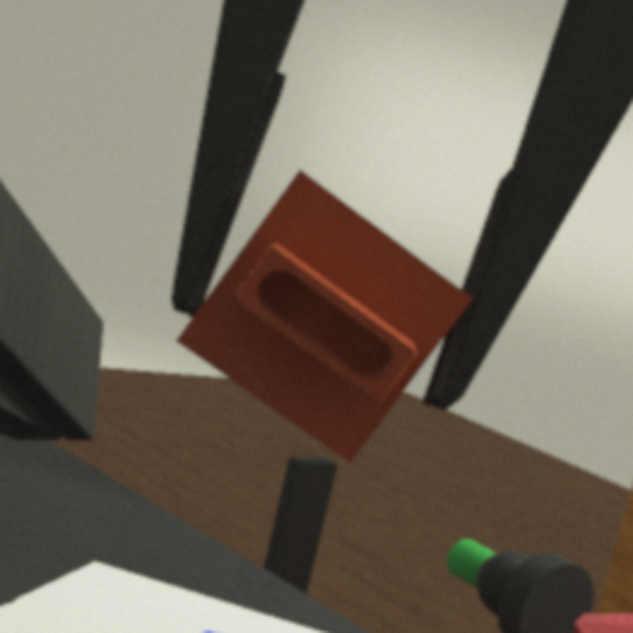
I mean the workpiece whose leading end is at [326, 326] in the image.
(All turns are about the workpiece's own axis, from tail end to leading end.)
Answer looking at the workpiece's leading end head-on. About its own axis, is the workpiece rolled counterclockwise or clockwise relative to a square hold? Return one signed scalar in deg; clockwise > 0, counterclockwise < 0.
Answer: 15
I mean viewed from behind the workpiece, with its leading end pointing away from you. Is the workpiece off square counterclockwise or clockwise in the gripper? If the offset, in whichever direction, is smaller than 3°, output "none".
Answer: Counterclockwise
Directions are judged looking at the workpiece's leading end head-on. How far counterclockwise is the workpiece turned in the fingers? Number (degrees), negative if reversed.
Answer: -15
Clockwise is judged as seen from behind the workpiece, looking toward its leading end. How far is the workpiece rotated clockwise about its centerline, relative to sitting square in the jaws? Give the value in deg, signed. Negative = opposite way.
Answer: -15
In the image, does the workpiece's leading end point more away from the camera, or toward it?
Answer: Toward
